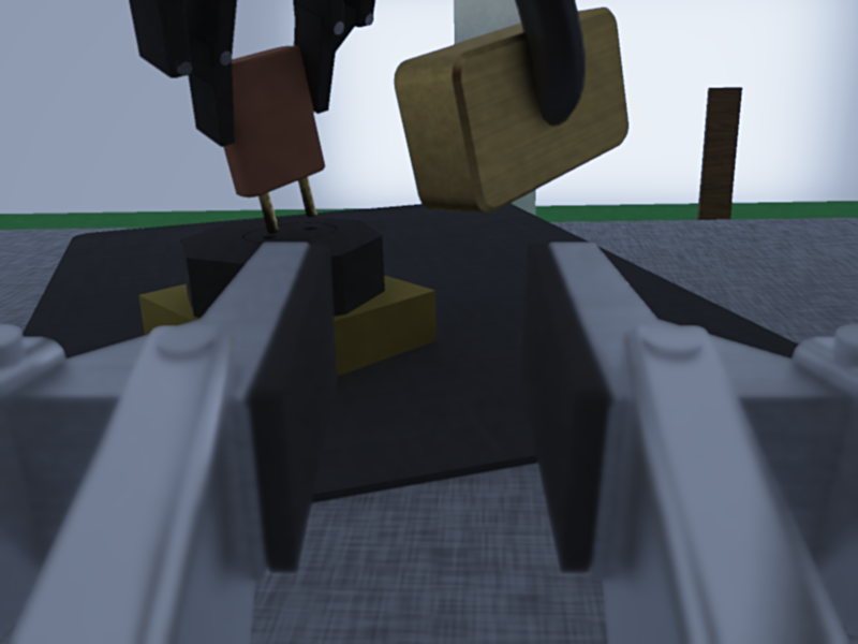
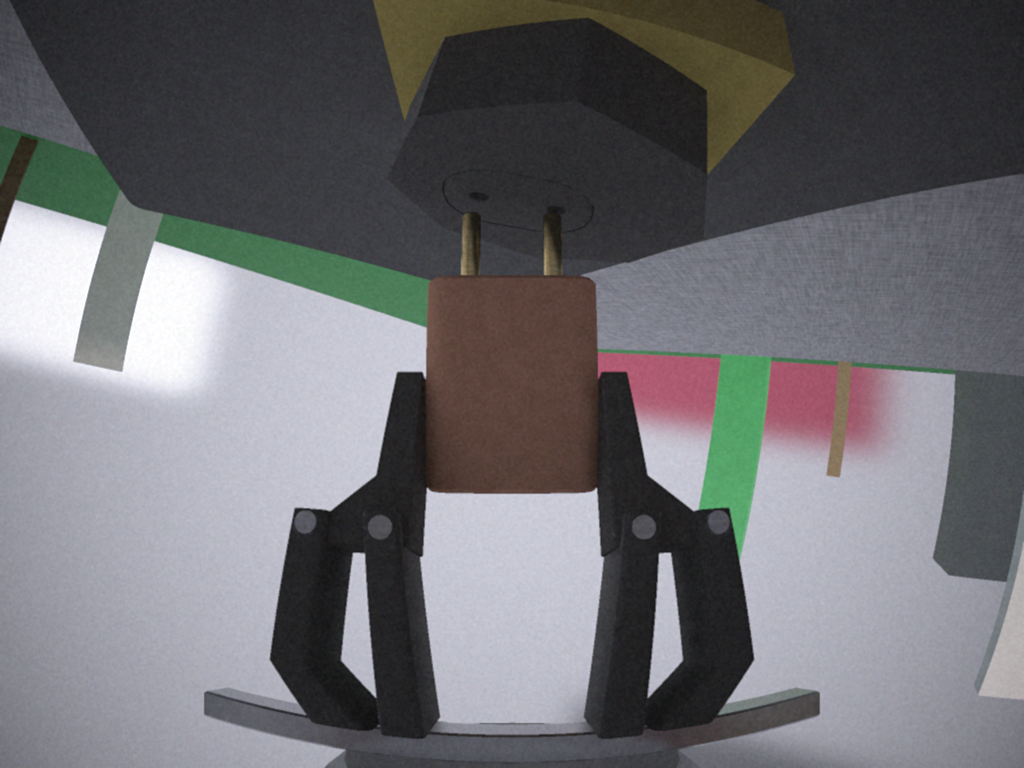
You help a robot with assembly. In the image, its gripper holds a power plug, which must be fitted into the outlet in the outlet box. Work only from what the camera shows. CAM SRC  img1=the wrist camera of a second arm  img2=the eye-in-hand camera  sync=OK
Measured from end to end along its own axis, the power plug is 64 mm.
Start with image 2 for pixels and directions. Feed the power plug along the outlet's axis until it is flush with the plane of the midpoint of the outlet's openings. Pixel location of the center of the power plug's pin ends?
[514, 201]
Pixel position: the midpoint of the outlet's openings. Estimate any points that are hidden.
[517, 204]
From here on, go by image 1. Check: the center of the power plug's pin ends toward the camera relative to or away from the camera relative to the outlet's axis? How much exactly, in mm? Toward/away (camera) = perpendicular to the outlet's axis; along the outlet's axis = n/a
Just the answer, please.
Toward, 1 mm
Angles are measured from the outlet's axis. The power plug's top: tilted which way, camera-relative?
Toward the camera.
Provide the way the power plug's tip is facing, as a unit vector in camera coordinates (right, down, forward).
[0.16, 0.89, 0.43]
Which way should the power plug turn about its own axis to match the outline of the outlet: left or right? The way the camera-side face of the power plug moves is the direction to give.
Left
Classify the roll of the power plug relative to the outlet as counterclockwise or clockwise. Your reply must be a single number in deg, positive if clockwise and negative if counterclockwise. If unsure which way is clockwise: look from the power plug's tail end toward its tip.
-3
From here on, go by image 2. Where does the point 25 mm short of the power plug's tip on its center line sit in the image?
[511, 316]
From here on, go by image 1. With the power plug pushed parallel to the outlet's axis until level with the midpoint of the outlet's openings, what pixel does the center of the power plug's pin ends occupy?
[293, 232]
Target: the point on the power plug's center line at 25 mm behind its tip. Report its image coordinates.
[277, 161]
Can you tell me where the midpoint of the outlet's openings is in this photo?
[290, 232]
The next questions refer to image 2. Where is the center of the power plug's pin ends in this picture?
[511, 214]
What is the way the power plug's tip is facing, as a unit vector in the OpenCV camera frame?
[0.00, -1.00, 0.07]
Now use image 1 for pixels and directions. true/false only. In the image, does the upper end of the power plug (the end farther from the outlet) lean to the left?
true
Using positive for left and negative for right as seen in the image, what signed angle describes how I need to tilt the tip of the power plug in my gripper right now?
9°
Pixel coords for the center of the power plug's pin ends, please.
[292, 224]
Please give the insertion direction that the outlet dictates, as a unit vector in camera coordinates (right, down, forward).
[0.03, 0.94, 0.33]
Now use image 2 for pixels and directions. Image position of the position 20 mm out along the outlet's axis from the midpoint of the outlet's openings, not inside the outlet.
[502, 280]
